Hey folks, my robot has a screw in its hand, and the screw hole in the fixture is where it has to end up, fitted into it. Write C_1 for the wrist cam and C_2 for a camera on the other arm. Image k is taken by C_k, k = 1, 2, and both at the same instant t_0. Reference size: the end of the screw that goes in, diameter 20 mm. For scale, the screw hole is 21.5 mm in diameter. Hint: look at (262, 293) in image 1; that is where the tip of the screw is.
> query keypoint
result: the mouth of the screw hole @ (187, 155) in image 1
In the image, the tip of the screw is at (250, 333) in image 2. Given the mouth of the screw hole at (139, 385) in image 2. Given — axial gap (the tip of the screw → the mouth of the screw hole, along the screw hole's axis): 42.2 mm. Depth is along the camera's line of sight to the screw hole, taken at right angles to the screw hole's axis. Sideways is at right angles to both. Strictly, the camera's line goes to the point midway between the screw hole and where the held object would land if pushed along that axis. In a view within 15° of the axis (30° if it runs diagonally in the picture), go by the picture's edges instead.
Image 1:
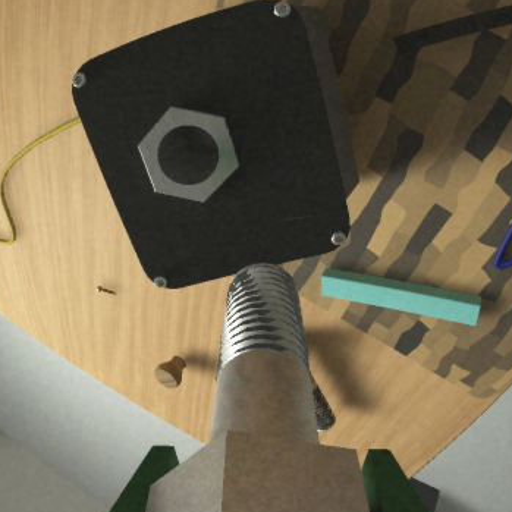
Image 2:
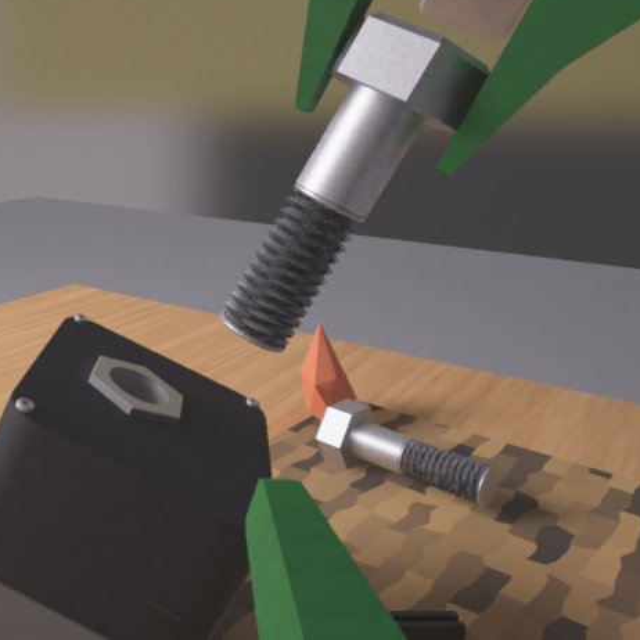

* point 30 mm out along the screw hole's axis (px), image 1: (167, 179)
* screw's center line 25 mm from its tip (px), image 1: (263, 345)
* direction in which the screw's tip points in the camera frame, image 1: [-0.04, -0.56, 0.83]
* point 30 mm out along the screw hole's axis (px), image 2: (178, 307)
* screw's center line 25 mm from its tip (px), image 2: (298, 253)
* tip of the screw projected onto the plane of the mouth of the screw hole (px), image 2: (182, 460)
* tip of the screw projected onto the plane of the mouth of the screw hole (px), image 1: (266, 234)

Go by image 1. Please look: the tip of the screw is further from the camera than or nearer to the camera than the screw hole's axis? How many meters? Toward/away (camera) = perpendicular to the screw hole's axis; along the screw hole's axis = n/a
0.019 m further

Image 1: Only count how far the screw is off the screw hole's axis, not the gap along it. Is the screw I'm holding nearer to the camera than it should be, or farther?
It's farther than it should be.

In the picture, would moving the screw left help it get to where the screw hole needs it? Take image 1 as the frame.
Yes

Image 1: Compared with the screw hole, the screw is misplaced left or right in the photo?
Right

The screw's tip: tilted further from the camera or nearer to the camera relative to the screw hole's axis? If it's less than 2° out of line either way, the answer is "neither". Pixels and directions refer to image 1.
further

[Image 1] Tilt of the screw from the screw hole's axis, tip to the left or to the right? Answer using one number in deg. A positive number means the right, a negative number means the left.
-1
